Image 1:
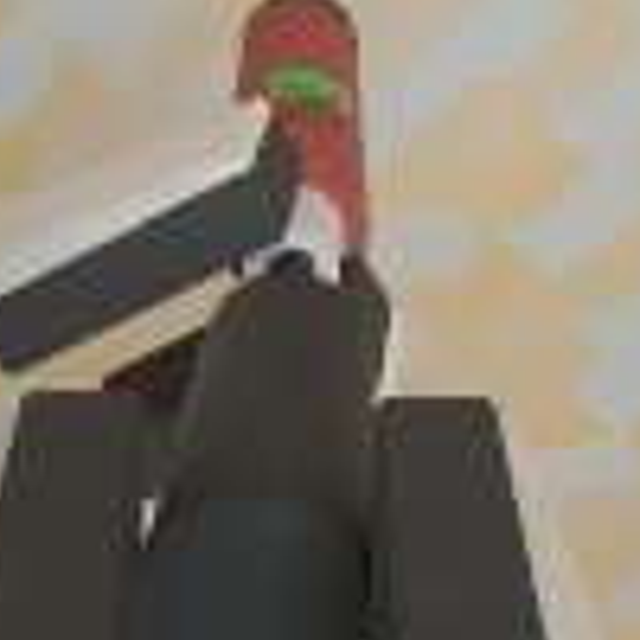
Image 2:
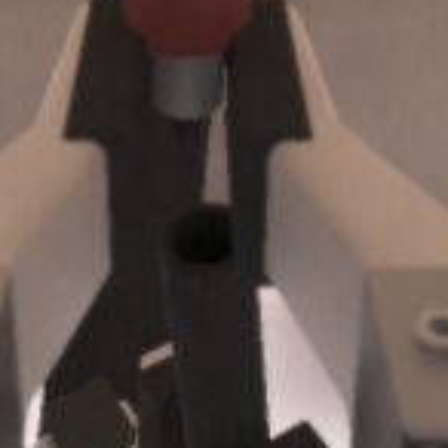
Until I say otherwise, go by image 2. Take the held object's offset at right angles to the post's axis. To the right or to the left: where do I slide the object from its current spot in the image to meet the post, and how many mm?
To the left, 2.8 mm
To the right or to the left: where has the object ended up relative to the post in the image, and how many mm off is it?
To the right, 2.8 mm
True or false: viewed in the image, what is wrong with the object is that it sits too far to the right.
True
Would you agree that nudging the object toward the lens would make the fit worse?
No
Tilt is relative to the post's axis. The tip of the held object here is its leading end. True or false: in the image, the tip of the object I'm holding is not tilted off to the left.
False
